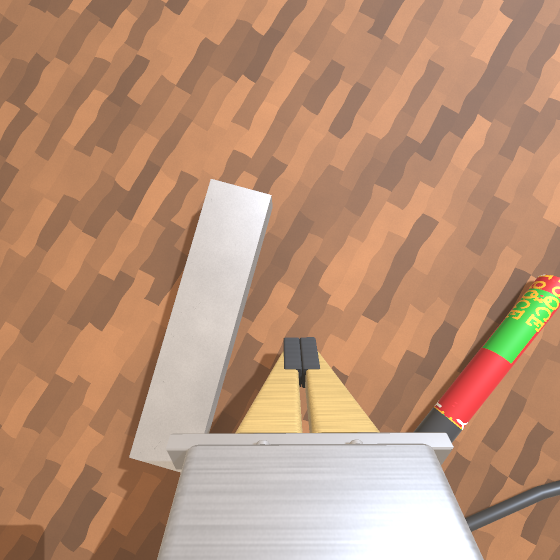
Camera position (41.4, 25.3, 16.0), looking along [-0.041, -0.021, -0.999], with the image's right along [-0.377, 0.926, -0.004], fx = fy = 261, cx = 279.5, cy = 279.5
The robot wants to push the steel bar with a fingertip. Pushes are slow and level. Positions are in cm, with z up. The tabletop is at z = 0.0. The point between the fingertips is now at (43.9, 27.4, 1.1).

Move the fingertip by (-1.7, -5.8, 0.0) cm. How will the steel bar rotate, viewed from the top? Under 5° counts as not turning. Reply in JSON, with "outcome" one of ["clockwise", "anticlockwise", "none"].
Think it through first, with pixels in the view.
The push goes from (299, 346) to (216, 280).
In the view, it goes mostly left.
The center of mass is at (207, 321).
The push's line passes above the center of mass.
Pushing left, above the center of mass, turns it counterclockwise.
Answer: {"outcome": "anticlockwise"}

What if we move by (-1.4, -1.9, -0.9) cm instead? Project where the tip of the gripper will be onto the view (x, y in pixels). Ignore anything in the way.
(277, 309)

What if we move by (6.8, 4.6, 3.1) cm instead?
(343, 547)
